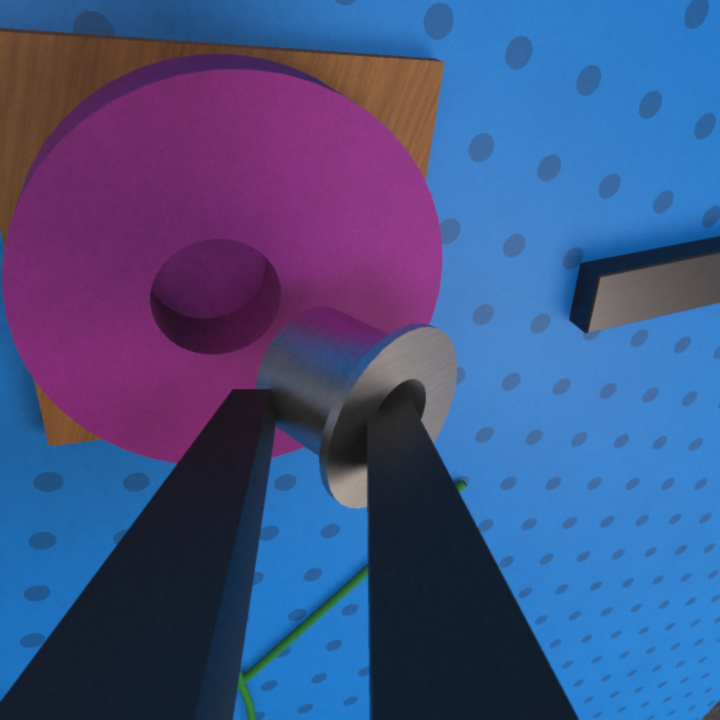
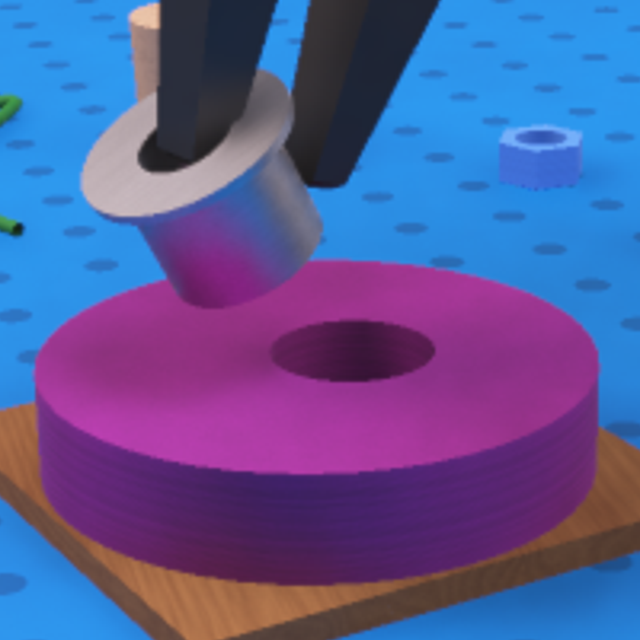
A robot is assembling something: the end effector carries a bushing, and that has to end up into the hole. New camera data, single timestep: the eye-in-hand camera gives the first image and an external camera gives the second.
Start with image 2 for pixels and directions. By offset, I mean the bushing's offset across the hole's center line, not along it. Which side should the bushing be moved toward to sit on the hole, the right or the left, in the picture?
right
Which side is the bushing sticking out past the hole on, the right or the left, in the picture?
left
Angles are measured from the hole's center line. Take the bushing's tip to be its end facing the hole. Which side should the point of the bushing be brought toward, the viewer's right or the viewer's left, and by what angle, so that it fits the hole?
The viewer's left, 22°
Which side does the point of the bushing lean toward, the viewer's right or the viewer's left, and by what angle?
The viewer's right, 22°
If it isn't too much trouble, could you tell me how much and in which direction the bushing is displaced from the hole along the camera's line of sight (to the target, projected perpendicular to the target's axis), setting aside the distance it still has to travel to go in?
1 mm toward the camera
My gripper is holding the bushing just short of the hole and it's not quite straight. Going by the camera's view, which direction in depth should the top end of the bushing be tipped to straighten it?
Away from the camera
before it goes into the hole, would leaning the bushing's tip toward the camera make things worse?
no
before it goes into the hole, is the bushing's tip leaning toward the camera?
no
